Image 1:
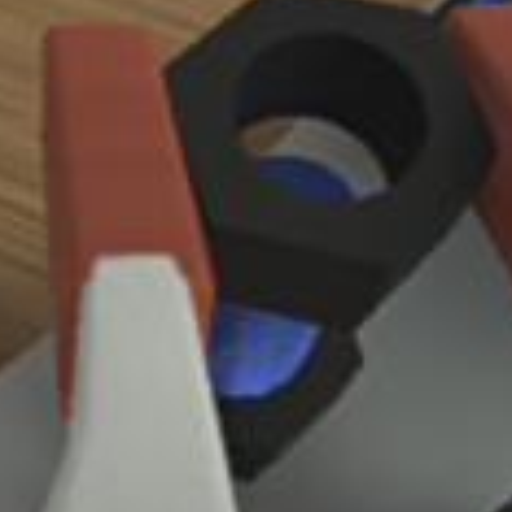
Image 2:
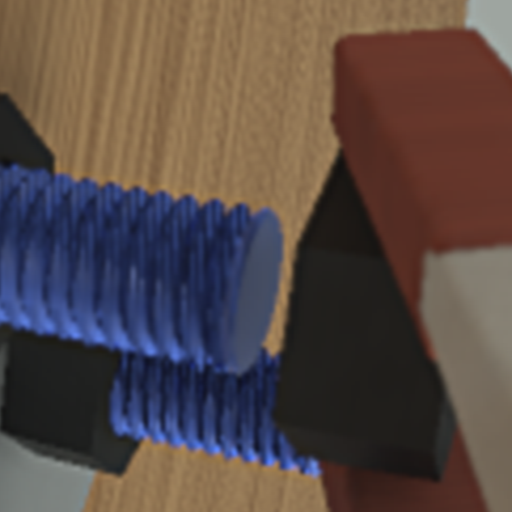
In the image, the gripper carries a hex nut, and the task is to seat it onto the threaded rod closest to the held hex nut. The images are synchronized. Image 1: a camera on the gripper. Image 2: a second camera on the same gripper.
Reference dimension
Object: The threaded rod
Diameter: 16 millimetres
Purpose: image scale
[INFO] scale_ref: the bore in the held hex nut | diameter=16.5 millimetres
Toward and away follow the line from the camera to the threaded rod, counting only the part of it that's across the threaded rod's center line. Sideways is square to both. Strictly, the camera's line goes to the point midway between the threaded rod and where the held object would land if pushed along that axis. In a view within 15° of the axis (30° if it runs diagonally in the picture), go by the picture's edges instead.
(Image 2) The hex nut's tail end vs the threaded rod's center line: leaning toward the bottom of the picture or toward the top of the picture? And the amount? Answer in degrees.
0.1° down
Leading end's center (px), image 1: [299, 192]
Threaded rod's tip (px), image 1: [287, 220]
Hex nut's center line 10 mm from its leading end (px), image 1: [323, 135]
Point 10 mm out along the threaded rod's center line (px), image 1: [308, 166]
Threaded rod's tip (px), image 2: [260, 292]
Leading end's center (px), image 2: [319, 303]
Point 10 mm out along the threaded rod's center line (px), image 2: [367, 309]
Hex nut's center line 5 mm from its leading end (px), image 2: [373, 312]
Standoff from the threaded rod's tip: 5.6 mm
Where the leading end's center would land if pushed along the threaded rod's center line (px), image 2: [259, 293]
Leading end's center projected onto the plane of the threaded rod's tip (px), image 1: [288, 221]
